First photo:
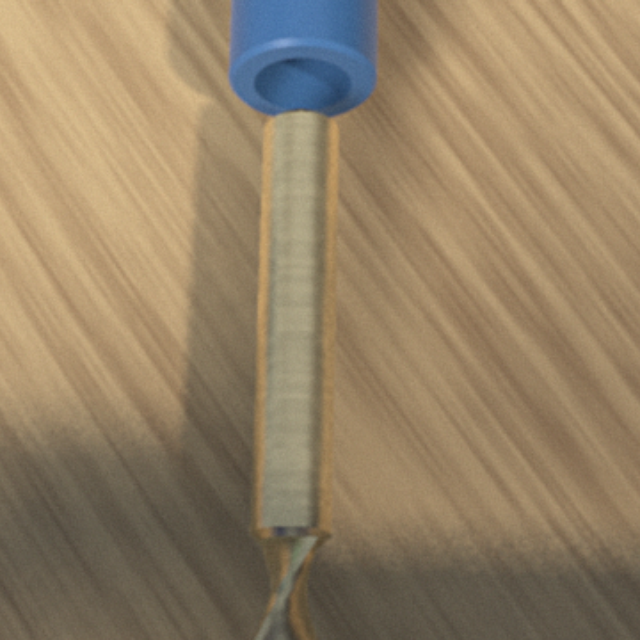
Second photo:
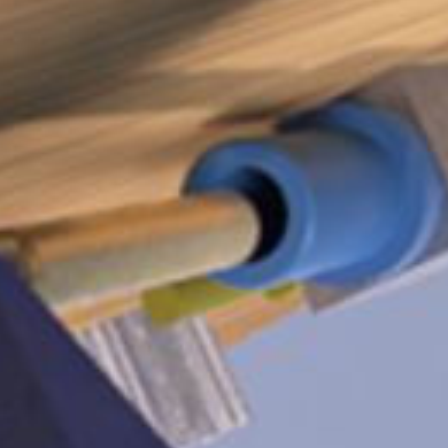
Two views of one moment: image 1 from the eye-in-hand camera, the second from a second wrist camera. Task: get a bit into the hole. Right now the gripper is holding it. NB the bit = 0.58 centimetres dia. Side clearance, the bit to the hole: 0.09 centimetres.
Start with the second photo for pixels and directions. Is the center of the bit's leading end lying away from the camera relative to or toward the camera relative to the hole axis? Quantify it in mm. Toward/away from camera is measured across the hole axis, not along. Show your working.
The second photo: leading end at (225, 227), hole at (242, 214)
The first photo: leading end at (301, 124), hole at (302, 84)
Let g be the gap along the axis, d the offset away from the second photo's camera, and s the offset downward in the second photo
s ≈ 0.7 mm
In the second photo it looks 1.4 mm out along the axis: 0.42 g + 0.91 d = 1.4
In the first photo it looks 2.9 mm out along the axis: 0.86 g + 0.13 d - 0.5 s = 2.9
Solving: g = 3.8 mm, d = -0.2 mm
Answer: Toward, 0.2 mm
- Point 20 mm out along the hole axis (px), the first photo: (297, 324)
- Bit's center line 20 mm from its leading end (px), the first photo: (295, 369)
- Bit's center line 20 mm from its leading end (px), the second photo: (100, 254)
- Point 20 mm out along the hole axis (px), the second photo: (121, 238)
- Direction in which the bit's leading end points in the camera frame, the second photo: [0.49, -0.14, 0.86]
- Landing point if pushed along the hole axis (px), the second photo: (246, 223)
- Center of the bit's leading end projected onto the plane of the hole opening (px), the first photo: (302, 79)
